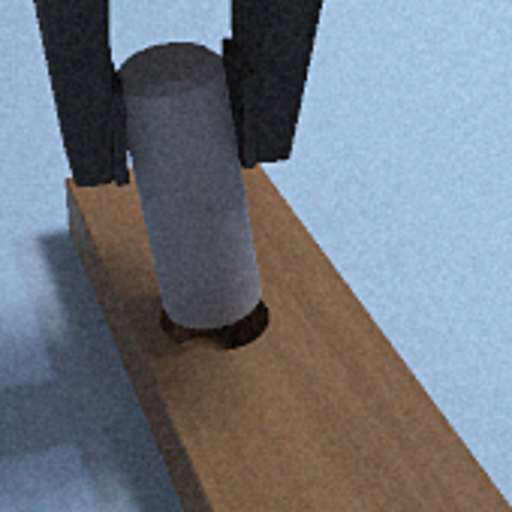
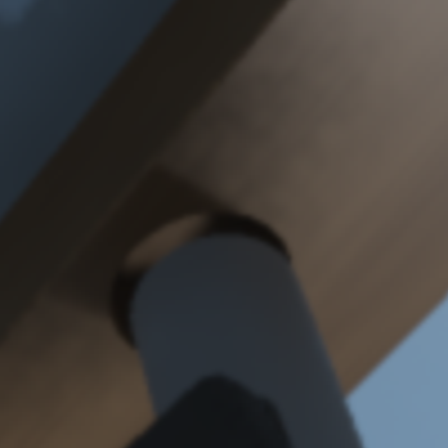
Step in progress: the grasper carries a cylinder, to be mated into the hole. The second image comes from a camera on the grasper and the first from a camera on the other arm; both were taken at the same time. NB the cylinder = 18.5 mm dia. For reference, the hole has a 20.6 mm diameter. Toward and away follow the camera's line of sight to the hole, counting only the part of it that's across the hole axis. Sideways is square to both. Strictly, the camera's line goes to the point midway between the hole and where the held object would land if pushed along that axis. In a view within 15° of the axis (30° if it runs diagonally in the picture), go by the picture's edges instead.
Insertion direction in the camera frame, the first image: [-0.03, 0.88, 0.48]
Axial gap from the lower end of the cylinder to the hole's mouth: 0.003 m
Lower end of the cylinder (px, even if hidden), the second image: (213,300)
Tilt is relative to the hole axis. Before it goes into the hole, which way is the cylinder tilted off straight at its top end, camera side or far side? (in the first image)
Camera side
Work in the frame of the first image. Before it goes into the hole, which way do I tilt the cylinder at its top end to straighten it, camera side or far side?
Far side
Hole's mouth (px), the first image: (215,317)
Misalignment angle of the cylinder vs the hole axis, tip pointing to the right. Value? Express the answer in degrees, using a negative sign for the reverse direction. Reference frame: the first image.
+8
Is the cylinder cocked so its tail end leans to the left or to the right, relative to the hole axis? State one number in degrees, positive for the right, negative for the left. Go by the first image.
-8
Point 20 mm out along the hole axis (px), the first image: (214,227)
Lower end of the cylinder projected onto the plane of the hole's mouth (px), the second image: (206,284)
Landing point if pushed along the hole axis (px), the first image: (214,314)
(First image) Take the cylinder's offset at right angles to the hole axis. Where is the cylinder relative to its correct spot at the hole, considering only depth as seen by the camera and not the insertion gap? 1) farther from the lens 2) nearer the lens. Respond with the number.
1
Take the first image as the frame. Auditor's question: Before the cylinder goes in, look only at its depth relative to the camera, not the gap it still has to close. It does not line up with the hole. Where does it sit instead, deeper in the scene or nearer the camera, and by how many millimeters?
Deeper in the scene, 1 mm
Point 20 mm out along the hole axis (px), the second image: (258,422)
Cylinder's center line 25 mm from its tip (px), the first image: (192,192)
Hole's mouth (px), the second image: (201,289)
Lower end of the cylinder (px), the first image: (213,303)
